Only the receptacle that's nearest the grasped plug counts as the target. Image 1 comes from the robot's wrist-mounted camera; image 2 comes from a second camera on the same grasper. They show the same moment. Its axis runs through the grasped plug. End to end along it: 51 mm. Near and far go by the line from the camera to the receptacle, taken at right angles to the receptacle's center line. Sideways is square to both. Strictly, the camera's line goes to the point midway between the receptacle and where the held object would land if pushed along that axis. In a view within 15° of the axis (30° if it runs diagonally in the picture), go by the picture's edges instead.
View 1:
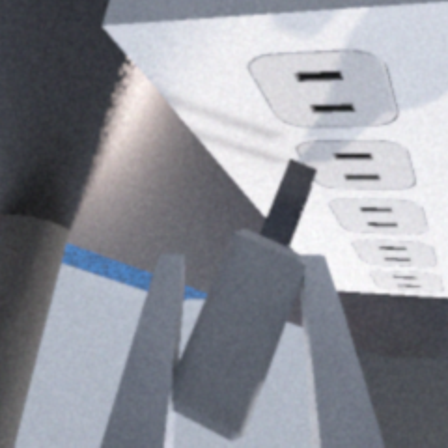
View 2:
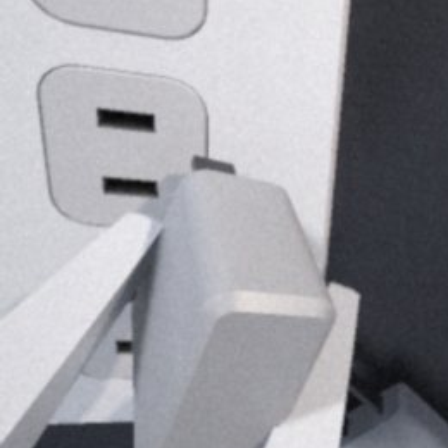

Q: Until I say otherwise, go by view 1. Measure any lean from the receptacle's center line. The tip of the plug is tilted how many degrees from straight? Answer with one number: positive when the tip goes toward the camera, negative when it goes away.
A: +3°
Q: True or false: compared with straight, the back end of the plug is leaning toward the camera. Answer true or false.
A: false
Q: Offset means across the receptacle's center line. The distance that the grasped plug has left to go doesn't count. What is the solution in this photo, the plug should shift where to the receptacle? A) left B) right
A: B
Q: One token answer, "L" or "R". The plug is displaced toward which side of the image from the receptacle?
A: L
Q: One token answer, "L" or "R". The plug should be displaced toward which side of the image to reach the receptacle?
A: R
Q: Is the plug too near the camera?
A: Yes
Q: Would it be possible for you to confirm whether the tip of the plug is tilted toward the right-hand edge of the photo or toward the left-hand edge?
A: It is tilted toward the right-hand edge.
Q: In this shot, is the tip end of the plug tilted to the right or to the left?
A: It's tilted to the right.
